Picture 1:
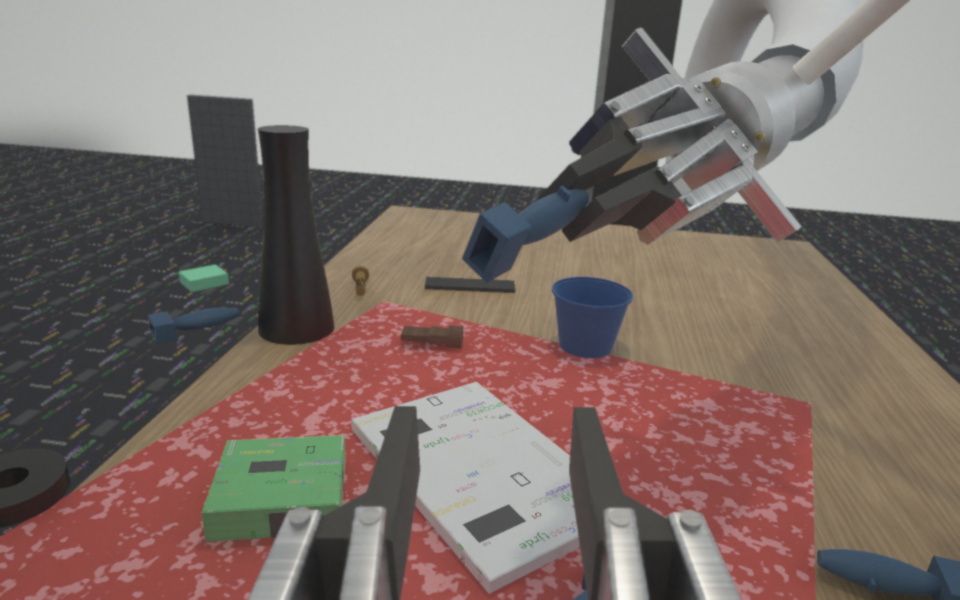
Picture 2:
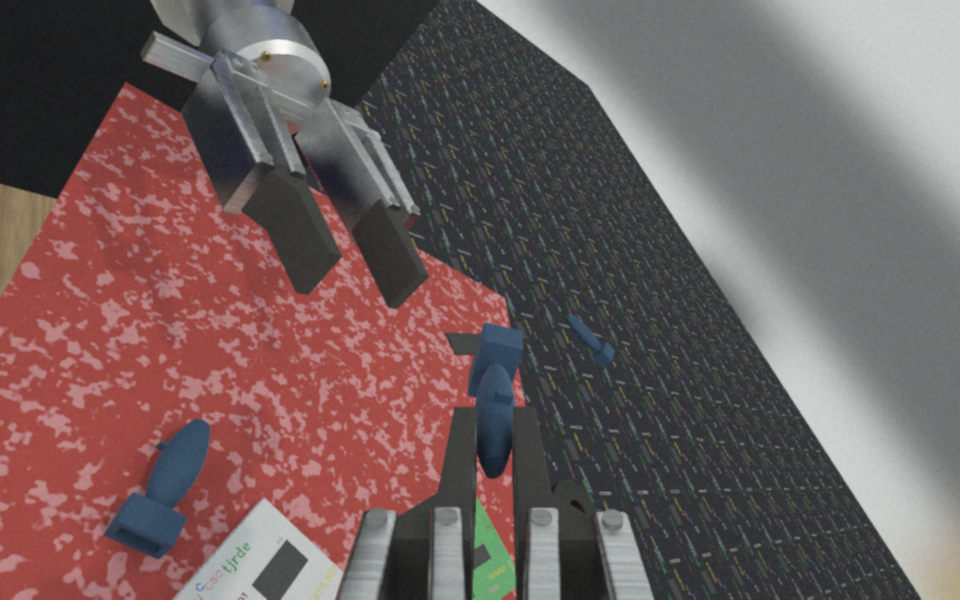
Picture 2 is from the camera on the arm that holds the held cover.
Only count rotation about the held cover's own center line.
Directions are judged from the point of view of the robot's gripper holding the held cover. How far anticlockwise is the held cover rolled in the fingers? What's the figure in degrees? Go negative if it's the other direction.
-15
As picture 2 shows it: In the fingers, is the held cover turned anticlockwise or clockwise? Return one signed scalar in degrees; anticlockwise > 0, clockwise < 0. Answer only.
-15
